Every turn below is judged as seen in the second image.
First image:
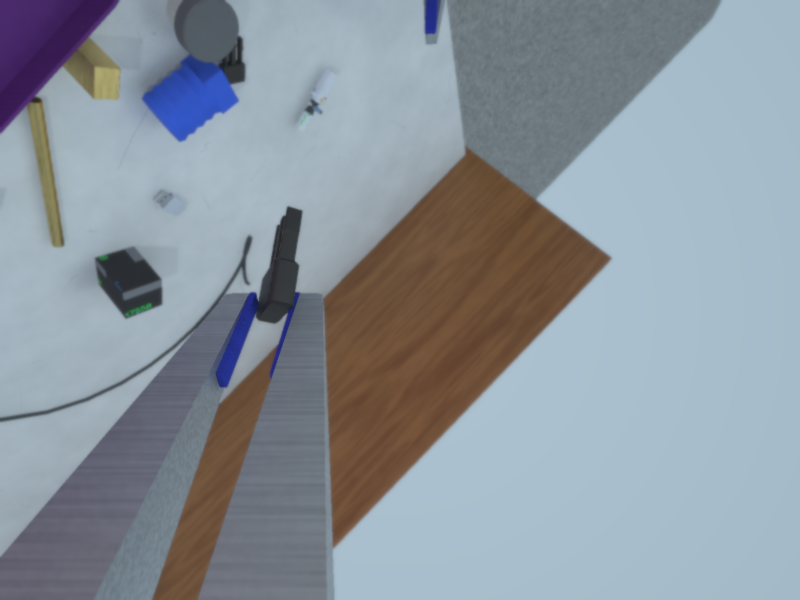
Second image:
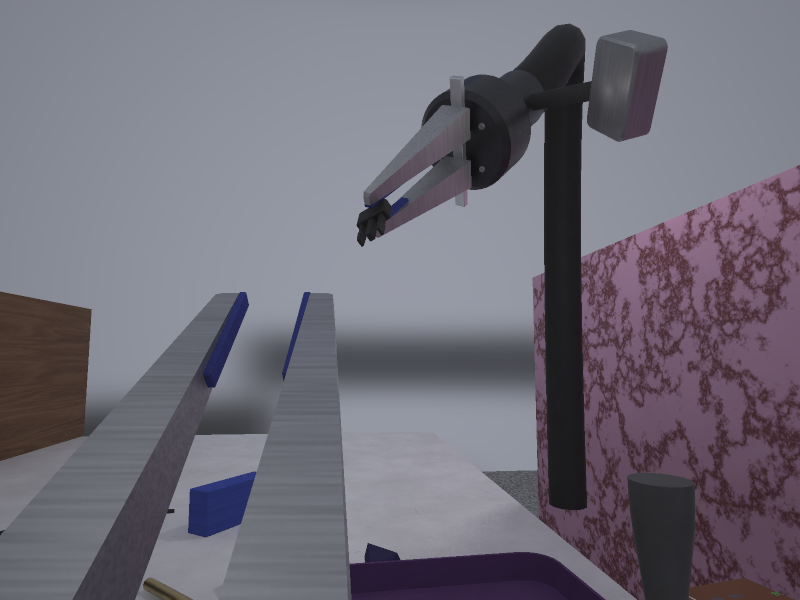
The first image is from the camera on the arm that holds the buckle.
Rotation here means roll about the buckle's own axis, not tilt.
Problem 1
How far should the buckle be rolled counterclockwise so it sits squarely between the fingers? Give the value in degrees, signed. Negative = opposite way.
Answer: -27
